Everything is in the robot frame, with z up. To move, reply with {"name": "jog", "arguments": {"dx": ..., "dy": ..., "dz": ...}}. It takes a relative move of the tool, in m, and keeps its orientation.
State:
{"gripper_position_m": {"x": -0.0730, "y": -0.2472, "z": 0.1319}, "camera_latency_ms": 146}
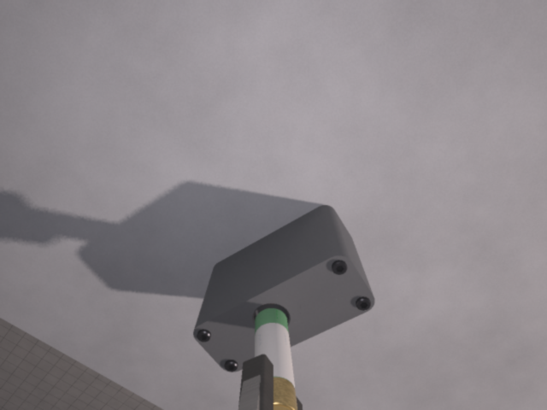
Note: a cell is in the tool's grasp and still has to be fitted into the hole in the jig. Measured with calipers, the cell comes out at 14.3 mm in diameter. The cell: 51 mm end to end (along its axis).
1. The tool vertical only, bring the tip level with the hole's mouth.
{"name": "jog", "arguments": {"dx": 0.0000, "dy": 0.0000, "dz": -0.0018}}
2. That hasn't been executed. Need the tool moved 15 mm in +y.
{"name": "jog", "arguments": {"dx": 0.0000, "dy": 0.0150, "dz": 0.0000}}
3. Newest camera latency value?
146 ms
